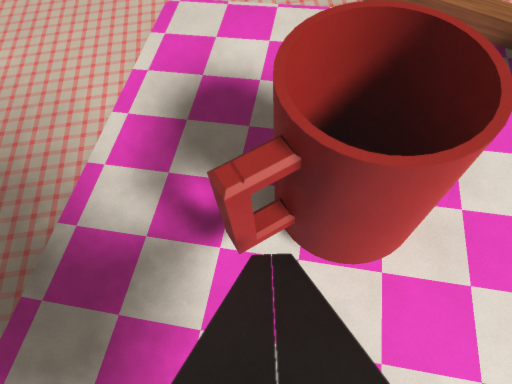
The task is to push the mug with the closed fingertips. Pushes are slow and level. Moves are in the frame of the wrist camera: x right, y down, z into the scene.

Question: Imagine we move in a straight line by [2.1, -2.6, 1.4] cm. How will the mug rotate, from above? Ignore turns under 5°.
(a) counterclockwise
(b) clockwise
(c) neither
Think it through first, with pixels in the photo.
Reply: The push goes from [271, 259] to [324, 182].
In the photo, it goes mostly up.
The center of mass is at [346, 163]. Projected to the push's height, it's at [351, 147].
The push's line passes through the center of mass.
Pushing up, through the center of mass, slides it with almost no turn.
Answer: c

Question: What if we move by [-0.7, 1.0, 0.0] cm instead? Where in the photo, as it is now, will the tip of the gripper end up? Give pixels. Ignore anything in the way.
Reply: [251, 288]

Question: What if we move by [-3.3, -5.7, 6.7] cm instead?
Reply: [203, 127]

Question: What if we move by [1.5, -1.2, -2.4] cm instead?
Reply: [332, 234]
